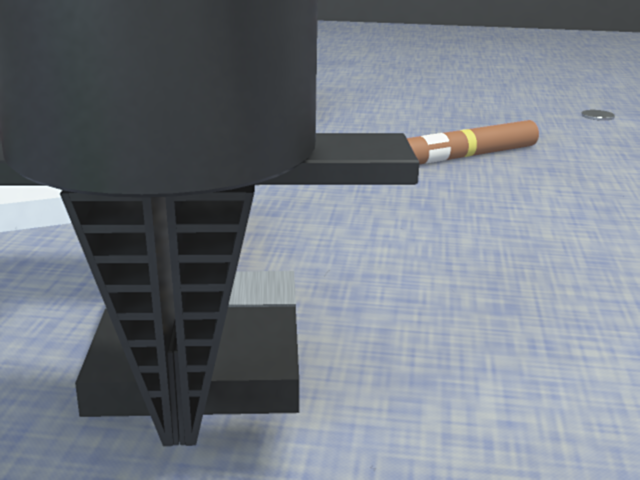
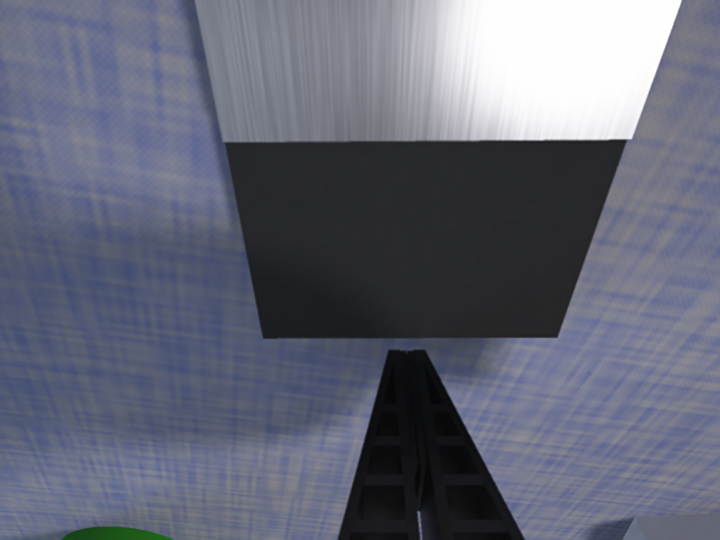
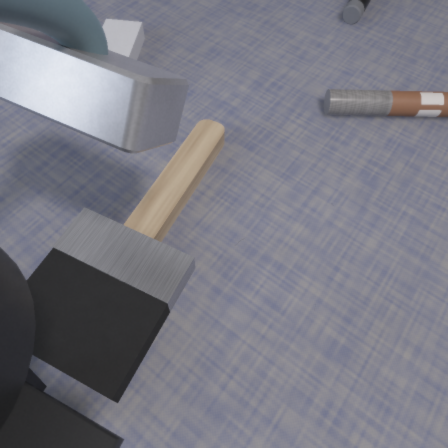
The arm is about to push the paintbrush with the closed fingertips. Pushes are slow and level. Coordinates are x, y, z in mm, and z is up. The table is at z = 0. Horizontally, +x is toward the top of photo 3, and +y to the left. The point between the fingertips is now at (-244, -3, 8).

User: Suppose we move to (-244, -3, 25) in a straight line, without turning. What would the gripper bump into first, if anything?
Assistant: Nothing
